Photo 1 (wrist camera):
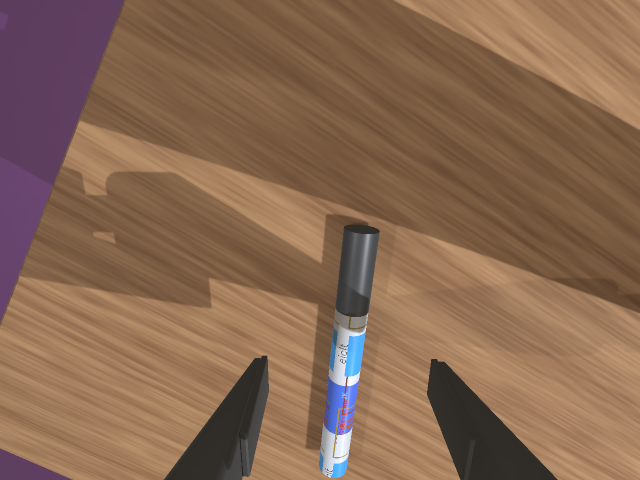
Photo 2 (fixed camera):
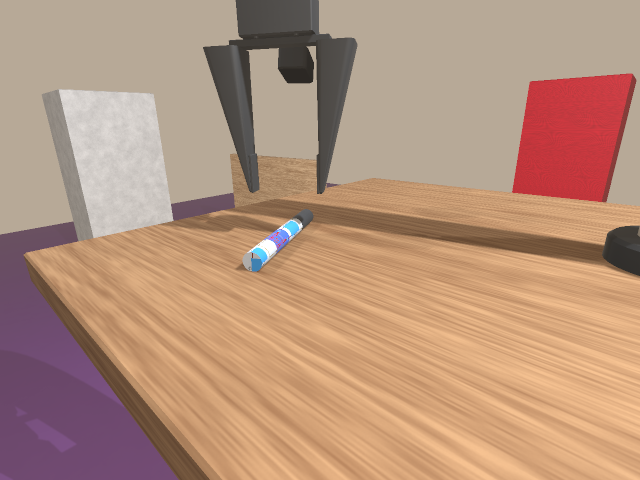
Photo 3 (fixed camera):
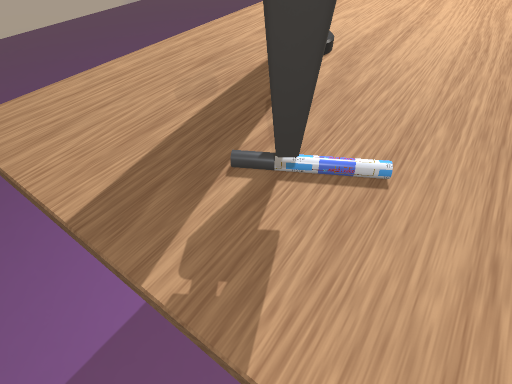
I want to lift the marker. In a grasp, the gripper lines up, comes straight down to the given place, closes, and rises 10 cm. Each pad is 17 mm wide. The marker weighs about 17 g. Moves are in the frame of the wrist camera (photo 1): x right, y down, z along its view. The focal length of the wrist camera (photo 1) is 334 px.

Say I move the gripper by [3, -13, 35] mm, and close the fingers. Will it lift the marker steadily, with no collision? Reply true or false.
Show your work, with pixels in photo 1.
Open fingertips: [285, 317] and [411, 320]
Their height above the table: 7 mm
Way in: clear.
The fingers overlap it by 9 mm from their tips.
Width at the pads: 16 mm
Once gripped, the pads press on it head-on.
Weight: about 17 g
Center of mass: [345, 360], 25 mm horizontally from the middle of where it's gripped
The pads can hold that.
Answer: true
